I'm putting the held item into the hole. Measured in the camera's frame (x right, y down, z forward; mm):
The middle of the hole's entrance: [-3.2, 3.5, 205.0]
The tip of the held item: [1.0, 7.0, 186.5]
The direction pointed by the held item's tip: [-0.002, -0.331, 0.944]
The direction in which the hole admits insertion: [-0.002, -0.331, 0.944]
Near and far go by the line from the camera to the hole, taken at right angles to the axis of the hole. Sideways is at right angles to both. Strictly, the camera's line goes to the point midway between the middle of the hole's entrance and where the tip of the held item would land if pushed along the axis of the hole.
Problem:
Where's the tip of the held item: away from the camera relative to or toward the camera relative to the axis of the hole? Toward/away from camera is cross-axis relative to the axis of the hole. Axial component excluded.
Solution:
toward
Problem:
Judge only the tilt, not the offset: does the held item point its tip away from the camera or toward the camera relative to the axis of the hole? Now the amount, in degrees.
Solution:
0°
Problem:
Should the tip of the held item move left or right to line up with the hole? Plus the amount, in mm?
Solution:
left, 4 mm
